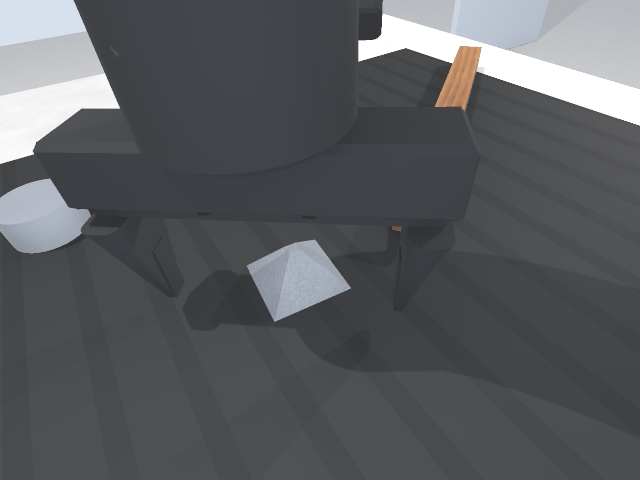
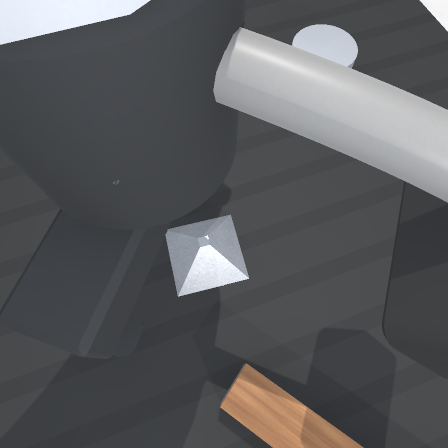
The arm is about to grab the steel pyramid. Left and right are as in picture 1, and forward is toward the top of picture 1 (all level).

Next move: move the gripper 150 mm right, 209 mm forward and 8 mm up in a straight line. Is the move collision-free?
Yes.
